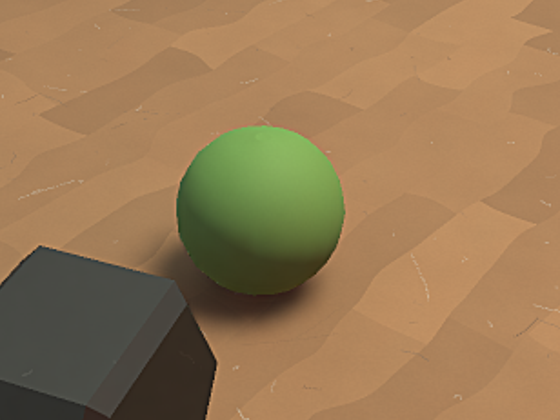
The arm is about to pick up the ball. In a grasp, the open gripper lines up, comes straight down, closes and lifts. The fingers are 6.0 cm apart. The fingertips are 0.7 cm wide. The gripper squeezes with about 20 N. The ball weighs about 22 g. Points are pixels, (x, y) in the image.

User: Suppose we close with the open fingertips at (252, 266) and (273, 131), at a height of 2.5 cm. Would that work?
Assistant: Yes
